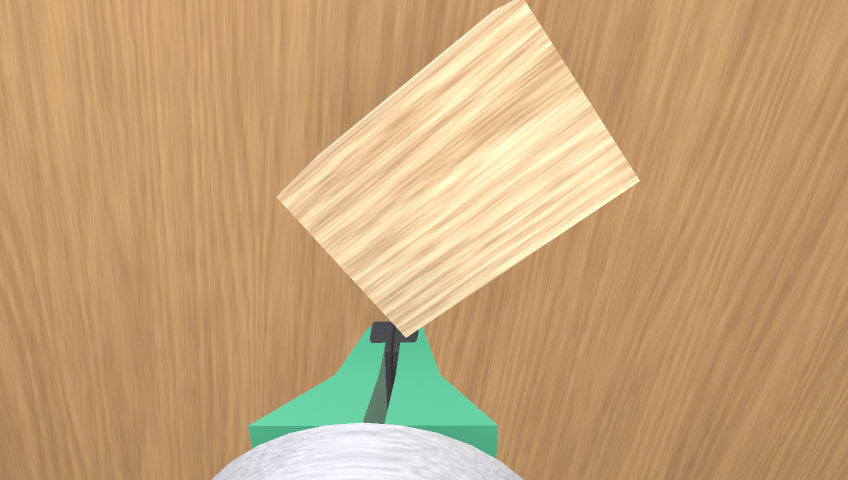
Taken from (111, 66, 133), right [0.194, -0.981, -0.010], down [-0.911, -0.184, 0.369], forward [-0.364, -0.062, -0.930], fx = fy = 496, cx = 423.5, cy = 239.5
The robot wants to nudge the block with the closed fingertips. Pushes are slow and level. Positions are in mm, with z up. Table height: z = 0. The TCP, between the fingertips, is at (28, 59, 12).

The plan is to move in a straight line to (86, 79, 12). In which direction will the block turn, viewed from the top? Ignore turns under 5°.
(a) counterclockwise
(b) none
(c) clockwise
c

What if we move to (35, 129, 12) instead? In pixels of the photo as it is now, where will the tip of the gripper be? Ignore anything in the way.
(146, 285)
